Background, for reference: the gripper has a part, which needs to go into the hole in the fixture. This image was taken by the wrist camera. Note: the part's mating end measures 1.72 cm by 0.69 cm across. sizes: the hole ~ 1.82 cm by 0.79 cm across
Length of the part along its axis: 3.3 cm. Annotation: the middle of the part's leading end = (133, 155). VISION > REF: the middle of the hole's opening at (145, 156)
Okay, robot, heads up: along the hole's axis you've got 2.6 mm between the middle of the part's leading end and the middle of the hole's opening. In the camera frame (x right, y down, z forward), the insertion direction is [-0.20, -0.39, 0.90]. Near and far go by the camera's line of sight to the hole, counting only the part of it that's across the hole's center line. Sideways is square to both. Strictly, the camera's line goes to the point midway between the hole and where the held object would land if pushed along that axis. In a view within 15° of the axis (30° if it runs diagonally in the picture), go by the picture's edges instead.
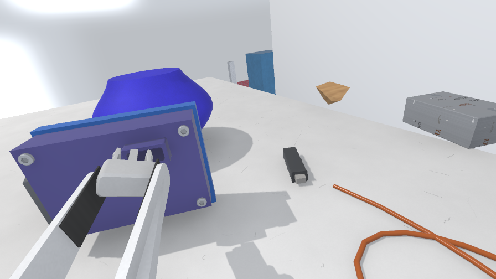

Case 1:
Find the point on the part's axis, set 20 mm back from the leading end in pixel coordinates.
(131, 172)

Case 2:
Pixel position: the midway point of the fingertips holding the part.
(133, 172)

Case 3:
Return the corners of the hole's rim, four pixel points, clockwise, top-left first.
(125, 153), (161, 146), (165, 159), (130, 166)

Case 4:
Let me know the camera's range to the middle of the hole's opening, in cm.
13.3 cm

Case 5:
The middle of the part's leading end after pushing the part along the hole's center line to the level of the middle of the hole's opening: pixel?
(135, 152)

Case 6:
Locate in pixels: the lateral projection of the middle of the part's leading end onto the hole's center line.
(145, 159)

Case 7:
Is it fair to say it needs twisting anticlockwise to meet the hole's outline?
Yes

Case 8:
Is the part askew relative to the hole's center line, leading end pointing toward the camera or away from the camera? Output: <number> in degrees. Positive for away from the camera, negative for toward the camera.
9

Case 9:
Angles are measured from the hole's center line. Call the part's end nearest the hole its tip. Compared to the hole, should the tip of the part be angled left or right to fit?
Right.

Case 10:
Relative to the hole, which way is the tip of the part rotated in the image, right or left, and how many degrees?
Left, 7 degrees

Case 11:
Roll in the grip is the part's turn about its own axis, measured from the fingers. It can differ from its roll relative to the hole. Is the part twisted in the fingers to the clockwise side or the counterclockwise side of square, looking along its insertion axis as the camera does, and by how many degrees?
the clockwise side, 19 degrees

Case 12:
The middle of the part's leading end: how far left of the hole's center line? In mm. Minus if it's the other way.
6
